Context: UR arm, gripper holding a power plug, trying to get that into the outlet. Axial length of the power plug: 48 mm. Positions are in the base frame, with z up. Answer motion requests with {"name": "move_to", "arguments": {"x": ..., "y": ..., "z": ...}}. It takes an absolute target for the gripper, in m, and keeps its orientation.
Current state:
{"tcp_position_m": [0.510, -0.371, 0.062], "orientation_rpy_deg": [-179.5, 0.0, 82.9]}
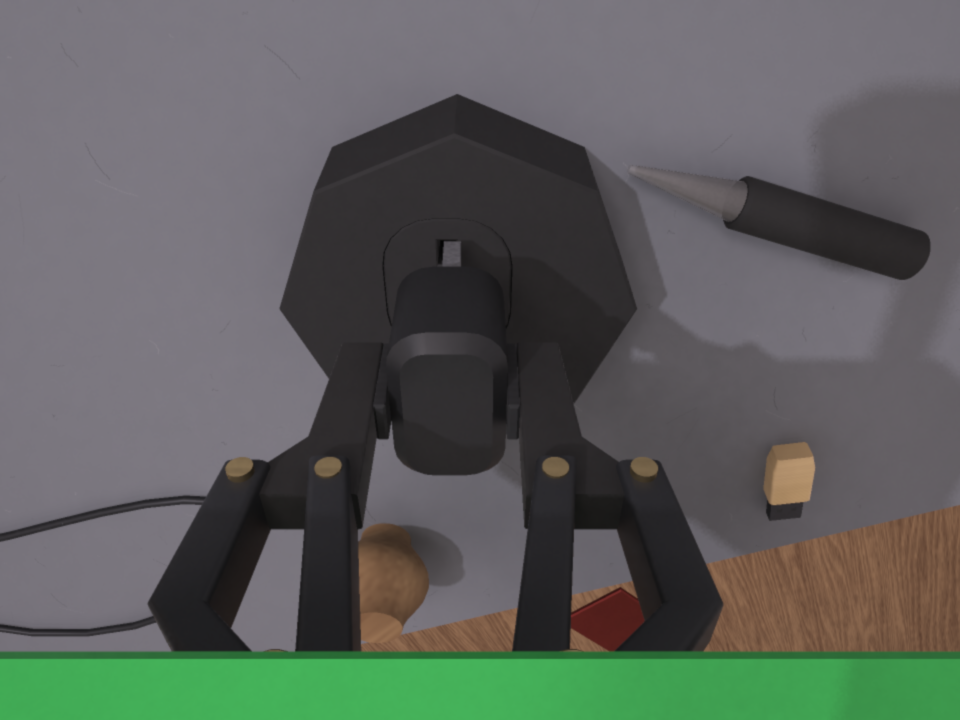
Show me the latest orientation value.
[-179.5, 0.0, 82.9]

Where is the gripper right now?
[0.510, -0.371, 0.062]

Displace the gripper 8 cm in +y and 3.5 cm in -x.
{"name": "move_to", "arguments": {"x": 0.475, "y": -0.291, "z": 0.062}}
